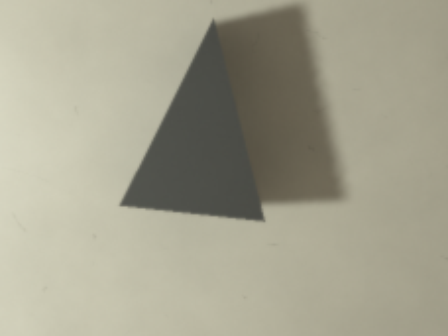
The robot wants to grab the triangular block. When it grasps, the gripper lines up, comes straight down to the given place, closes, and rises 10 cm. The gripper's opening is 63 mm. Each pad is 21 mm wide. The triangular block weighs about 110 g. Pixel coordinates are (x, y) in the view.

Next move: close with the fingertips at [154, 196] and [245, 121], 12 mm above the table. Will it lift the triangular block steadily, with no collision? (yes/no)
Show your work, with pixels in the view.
Way in: a finger hits the triangular block at [135, 193].
Answer: no
